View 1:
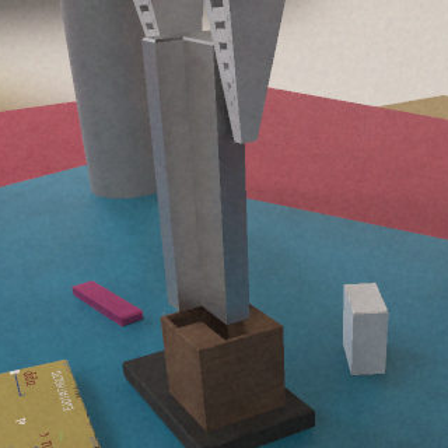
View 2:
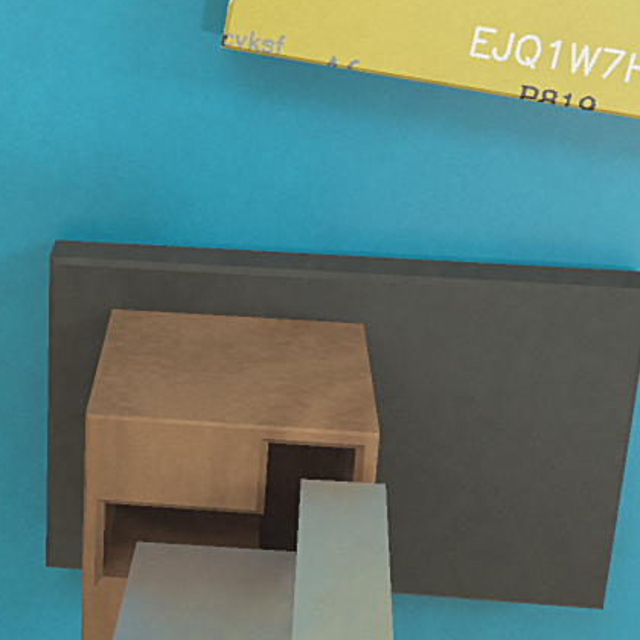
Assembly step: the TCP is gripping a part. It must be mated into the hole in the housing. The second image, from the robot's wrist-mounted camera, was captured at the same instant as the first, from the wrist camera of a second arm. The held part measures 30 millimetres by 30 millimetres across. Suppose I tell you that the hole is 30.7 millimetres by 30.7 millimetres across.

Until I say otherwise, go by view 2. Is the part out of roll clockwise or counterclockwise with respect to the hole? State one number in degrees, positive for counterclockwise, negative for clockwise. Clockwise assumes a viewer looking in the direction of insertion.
+2.2

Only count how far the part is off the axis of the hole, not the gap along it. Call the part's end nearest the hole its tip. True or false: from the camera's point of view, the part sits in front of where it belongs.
False

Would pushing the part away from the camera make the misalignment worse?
Yes

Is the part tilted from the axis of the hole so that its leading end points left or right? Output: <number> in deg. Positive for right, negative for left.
+2.6

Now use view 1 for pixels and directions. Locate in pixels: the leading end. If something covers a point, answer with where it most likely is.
x=219, y=308

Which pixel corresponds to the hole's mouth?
x=220, y=320

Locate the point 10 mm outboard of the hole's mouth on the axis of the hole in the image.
x=218, y=296

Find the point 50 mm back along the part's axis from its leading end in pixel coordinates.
x=212, y=181

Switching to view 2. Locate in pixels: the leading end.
x=257, y=581

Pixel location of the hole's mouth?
x=223, y=553

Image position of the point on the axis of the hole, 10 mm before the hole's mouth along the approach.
x=221, y=595

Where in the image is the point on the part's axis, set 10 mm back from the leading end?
x=252, y=625

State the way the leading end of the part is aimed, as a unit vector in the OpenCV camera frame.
[0.16, -0.34, 0.93]

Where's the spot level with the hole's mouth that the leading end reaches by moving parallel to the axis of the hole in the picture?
x=257, y=569

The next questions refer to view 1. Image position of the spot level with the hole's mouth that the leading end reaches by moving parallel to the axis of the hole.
x=219, y=315

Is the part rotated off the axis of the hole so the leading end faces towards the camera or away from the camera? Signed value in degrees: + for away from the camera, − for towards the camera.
+2.3

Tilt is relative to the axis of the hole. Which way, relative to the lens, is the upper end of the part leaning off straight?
Toward the lens
